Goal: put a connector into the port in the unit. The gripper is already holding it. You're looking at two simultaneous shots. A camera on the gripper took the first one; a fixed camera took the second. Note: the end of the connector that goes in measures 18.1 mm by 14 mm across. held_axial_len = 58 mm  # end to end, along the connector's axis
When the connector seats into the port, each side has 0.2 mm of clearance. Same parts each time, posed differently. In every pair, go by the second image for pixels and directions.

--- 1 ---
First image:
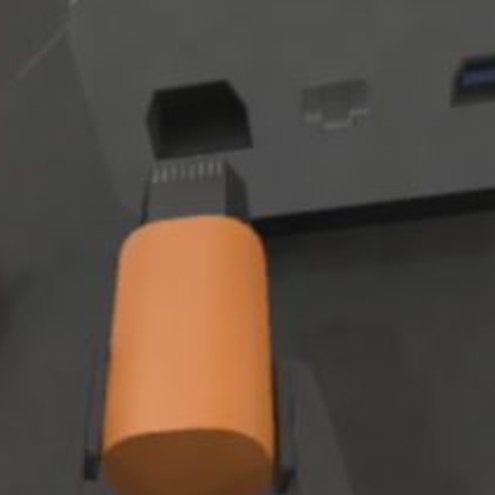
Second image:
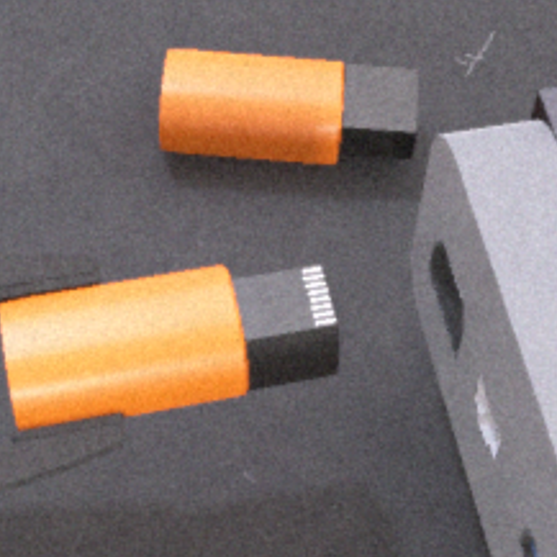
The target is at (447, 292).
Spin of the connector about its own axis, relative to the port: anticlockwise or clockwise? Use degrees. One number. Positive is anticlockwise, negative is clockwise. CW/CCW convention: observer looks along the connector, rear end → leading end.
0
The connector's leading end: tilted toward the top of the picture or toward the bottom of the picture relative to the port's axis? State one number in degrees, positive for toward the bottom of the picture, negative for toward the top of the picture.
0
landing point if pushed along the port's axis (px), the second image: (447, 292)
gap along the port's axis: 22.7 mm

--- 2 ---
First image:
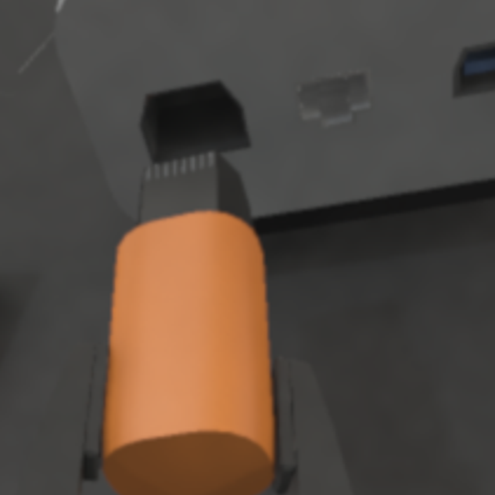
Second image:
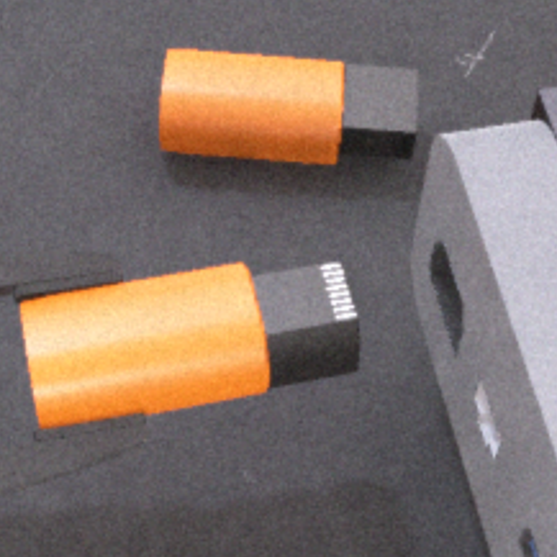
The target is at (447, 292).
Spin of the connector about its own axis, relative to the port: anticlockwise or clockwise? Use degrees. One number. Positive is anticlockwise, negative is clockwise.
3
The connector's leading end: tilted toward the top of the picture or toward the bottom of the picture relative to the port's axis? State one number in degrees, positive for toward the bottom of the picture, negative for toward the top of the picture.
0
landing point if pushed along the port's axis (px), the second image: (447, 293)
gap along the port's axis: 19.0 mm

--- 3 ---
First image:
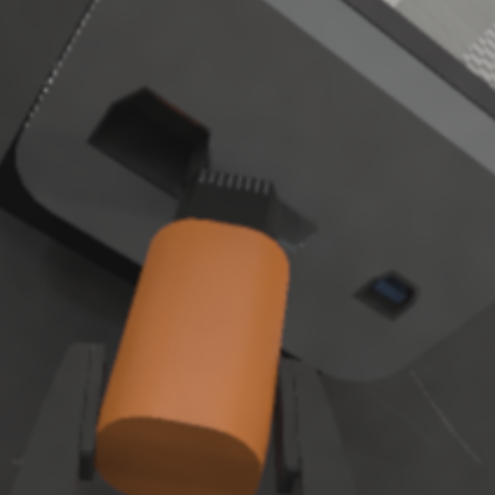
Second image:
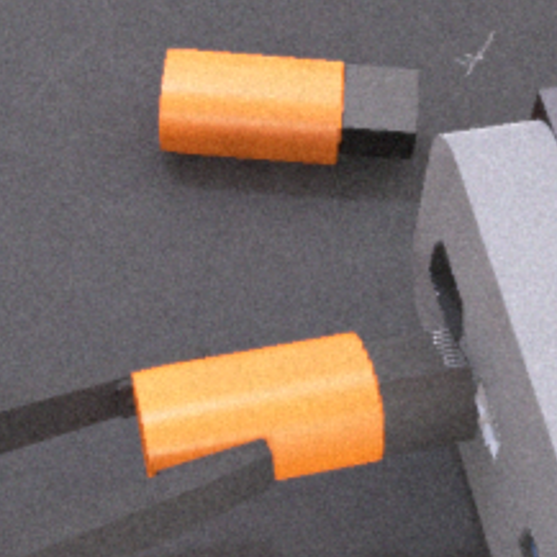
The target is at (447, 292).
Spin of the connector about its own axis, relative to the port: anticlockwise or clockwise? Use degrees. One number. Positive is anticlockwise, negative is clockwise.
27
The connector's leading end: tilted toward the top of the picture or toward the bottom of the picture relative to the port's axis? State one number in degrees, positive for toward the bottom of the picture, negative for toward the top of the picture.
0
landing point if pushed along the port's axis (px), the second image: (471, 376)
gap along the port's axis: 2.1 mm
